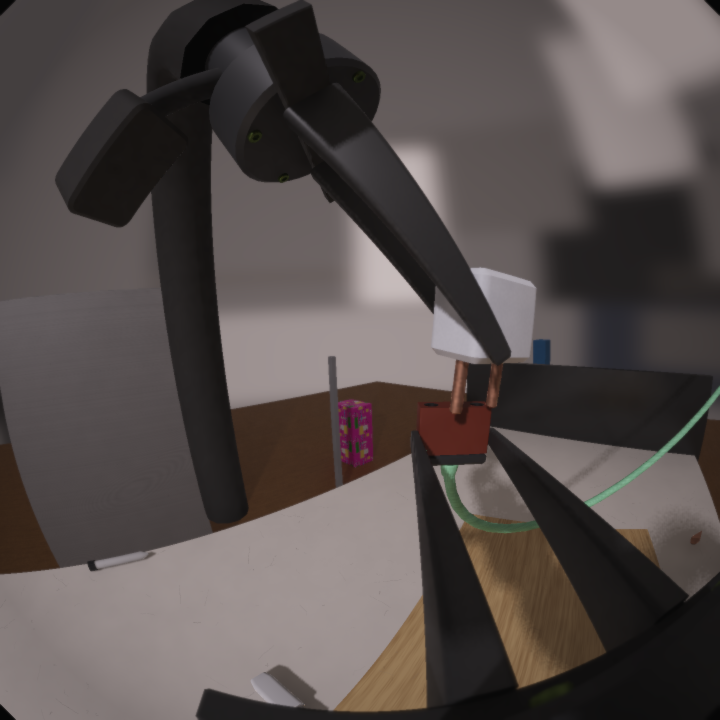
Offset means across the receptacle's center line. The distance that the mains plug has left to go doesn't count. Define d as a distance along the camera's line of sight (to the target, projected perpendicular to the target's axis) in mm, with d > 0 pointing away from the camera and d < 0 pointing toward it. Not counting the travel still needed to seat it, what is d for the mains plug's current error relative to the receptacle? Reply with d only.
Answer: -11.6
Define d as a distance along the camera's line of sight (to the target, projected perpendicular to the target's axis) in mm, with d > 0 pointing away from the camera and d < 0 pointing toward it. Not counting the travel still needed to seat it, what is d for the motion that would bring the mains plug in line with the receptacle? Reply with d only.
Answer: 11.6
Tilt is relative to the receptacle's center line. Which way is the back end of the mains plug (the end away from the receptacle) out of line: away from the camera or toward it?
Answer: Toward it
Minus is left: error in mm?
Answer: 7.7 mm
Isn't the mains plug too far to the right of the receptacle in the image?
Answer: Yes
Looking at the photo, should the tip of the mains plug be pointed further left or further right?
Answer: It should be pointed further right.
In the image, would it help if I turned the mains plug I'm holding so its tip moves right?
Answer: Yes
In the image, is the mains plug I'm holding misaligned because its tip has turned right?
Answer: No
